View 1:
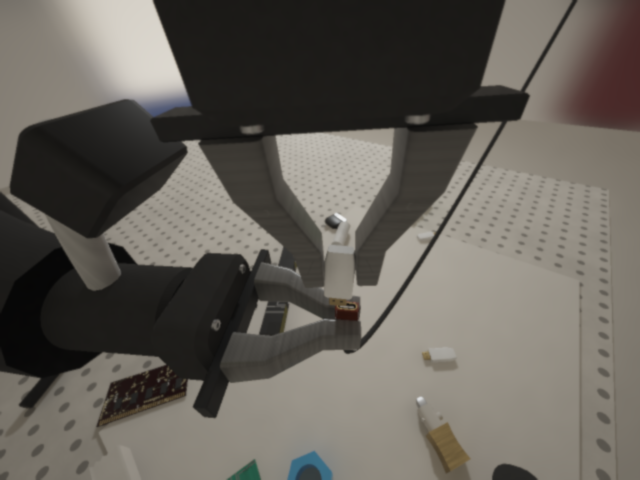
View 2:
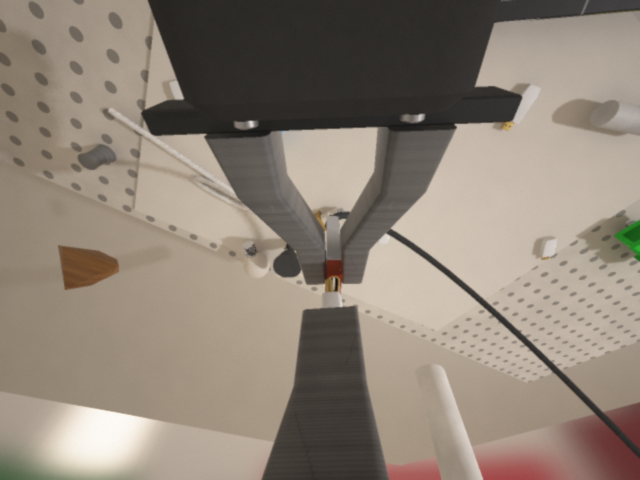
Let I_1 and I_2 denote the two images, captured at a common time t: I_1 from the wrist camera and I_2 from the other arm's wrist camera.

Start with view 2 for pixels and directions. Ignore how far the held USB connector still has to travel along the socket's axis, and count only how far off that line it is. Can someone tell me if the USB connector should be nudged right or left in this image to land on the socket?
It should be nudged right.
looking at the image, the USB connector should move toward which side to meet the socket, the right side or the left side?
the right side
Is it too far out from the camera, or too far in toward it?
Too far in toward the camera, 4.3 mm.
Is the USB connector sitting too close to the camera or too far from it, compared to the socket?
Too close
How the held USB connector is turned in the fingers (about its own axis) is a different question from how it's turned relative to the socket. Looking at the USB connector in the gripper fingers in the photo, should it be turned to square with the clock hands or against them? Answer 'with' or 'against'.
against
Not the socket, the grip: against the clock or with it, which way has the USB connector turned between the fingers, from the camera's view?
with
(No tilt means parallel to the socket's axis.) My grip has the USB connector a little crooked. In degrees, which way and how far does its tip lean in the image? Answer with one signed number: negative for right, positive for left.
5°
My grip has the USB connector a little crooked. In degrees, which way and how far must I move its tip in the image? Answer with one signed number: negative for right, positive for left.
-5°
